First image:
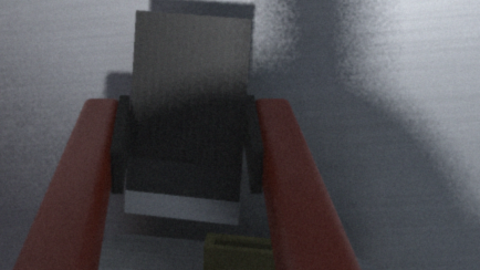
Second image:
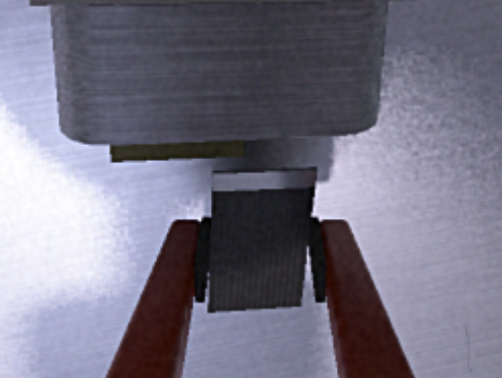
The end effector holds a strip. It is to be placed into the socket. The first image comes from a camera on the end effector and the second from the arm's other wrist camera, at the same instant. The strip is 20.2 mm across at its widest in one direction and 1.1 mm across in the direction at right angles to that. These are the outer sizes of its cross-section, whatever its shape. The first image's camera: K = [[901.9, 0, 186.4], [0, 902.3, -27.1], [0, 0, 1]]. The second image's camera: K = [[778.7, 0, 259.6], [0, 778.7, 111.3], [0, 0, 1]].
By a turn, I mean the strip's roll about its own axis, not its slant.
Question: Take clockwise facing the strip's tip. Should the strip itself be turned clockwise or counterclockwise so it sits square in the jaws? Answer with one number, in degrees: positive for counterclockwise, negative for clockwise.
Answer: -9
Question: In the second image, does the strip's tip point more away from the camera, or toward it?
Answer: Toward
